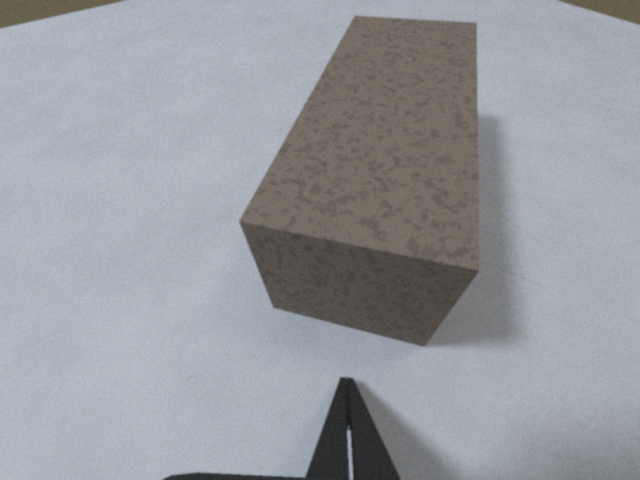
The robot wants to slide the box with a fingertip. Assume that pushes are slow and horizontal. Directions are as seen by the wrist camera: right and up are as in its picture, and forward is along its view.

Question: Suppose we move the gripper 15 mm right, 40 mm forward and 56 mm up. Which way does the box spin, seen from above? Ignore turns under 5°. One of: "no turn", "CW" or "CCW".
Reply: no turn

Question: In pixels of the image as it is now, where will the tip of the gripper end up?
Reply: [366, 256]

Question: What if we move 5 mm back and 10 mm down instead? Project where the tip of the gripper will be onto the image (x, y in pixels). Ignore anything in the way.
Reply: [347, 412]

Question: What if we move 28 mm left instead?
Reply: [284, 385]
